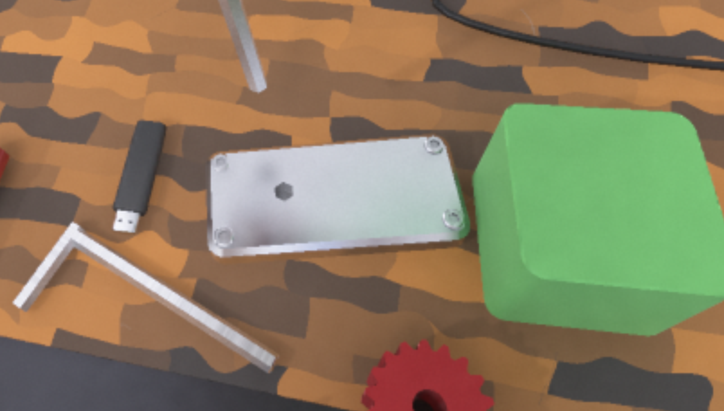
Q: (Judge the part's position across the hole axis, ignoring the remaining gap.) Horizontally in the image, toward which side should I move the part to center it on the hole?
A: The right.
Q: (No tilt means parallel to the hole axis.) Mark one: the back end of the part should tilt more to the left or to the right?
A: right
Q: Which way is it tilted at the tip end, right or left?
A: right
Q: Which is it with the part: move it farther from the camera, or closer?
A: Move it closer to the camera, 21.9 mm.
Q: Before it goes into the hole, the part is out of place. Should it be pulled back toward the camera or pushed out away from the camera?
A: Pulled back
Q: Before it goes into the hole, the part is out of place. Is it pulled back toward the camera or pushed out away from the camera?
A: Pushed out
